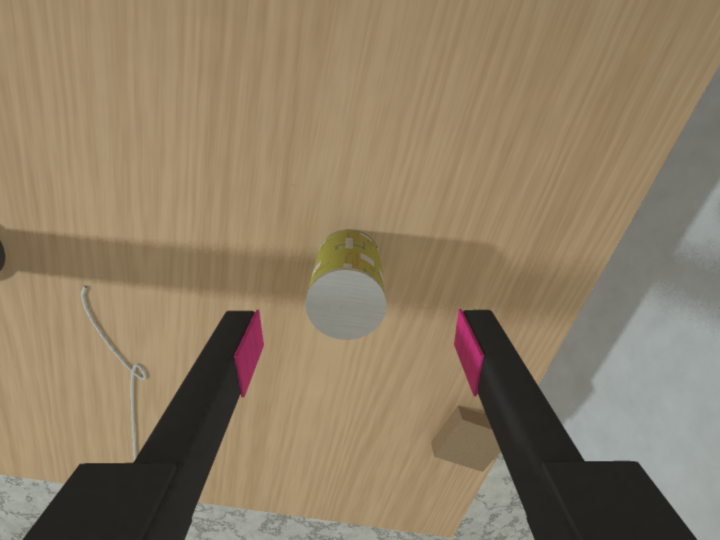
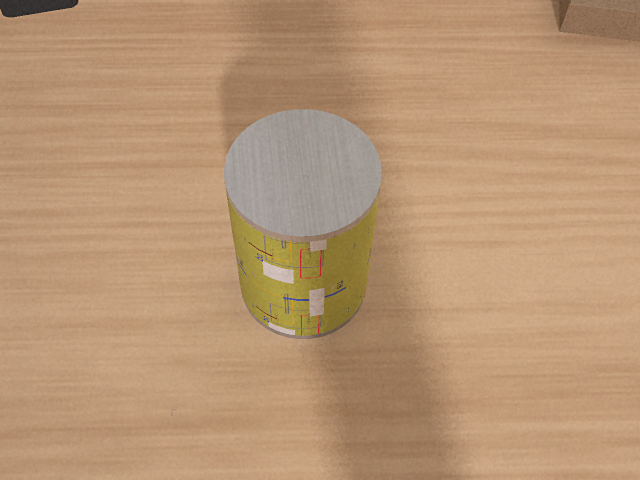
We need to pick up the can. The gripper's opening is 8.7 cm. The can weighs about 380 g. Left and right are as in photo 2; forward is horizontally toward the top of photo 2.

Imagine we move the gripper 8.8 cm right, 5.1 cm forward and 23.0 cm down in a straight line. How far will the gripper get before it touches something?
About 16.9 cm
